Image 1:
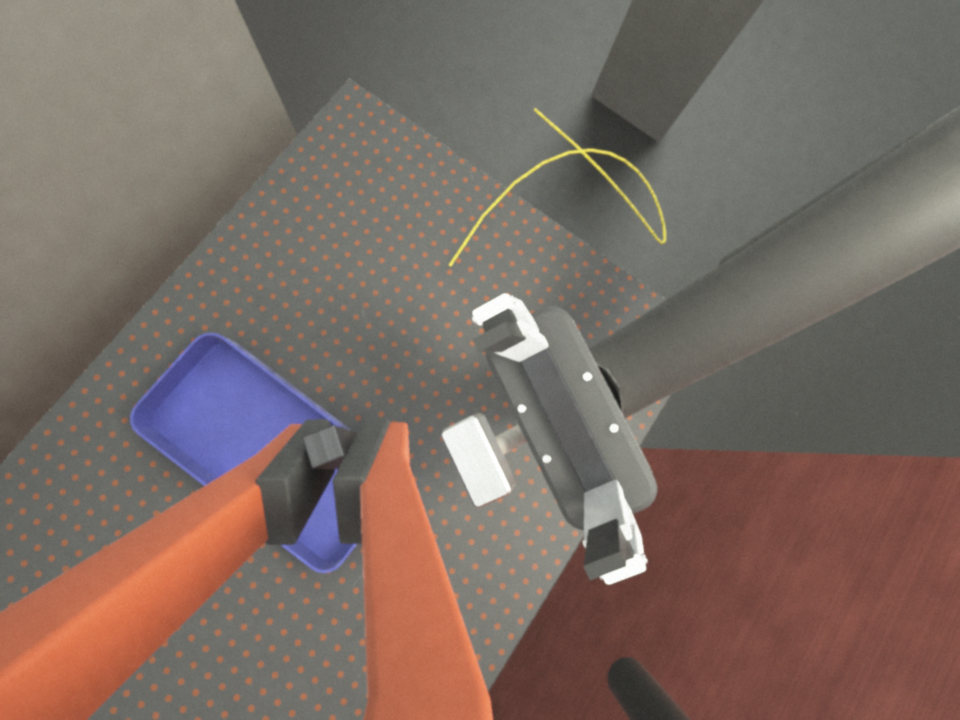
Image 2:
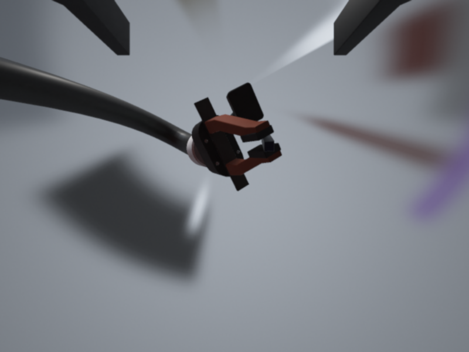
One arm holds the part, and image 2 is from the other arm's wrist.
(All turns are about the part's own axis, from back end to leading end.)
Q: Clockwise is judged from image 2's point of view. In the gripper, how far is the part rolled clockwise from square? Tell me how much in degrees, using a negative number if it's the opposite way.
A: 21.0
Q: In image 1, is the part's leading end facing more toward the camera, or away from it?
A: away
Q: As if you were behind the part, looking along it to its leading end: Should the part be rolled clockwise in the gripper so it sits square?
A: yes
